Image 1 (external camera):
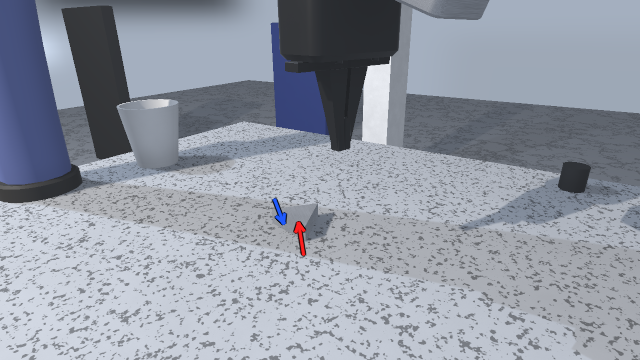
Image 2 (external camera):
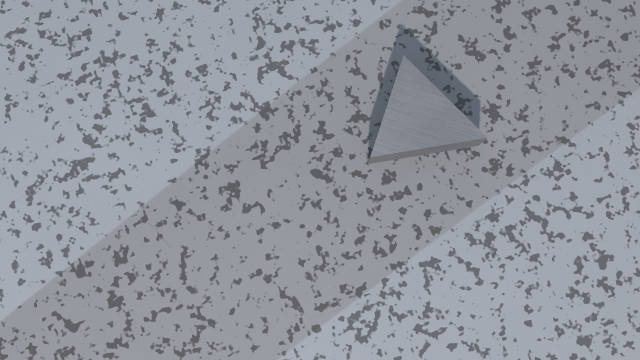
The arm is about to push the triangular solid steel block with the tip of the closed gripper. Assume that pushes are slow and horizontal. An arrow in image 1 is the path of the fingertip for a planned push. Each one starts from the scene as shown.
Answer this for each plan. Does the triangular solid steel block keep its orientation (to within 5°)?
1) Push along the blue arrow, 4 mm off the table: No.
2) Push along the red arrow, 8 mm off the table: No.
